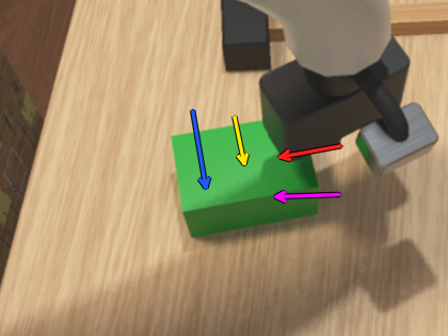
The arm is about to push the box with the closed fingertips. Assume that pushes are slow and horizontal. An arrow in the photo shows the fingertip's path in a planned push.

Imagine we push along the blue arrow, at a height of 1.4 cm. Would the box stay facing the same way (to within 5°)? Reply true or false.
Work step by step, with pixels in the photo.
The push goes from [192, 110] to [205, 187].
In the photo, it goes mostly down.
The center of mass is at [245, 176]. Projected to the push's height, it's at [247, 183].
The push's line passes left of the center of mass.
Pushing down, left of the center of mass, turns it counterclockwise.
Answer: false
